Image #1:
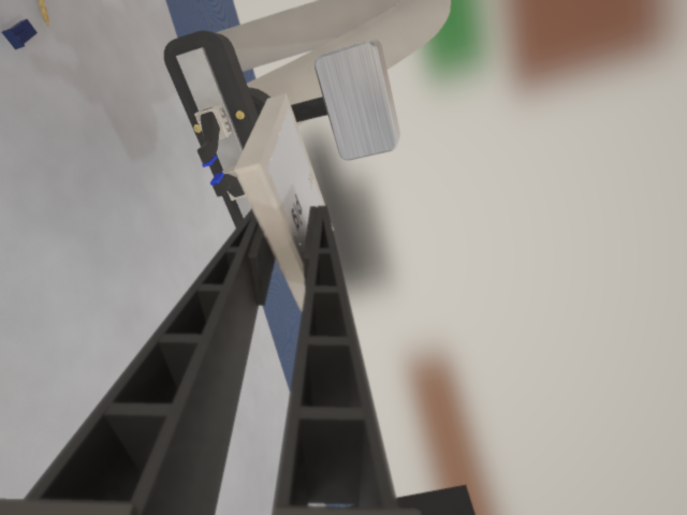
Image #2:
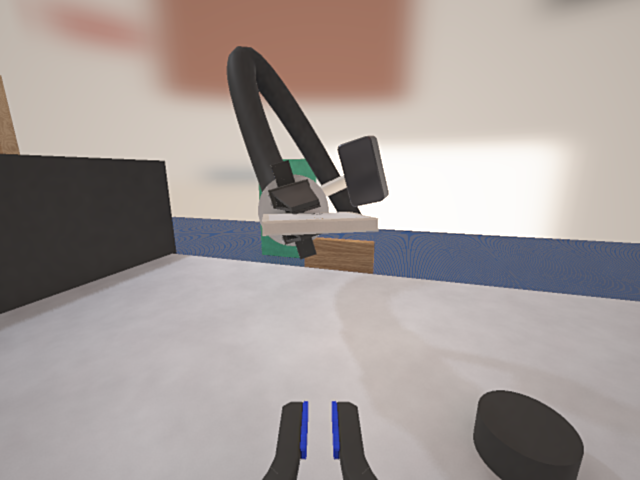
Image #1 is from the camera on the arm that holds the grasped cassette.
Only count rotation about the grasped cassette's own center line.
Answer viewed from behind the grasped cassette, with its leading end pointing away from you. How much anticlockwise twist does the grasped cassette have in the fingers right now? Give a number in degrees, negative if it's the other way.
15
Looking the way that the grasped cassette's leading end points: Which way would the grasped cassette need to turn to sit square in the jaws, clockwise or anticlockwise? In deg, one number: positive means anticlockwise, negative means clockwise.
-15
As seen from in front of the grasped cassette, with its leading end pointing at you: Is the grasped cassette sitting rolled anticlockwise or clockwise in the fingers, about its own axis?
clockwise
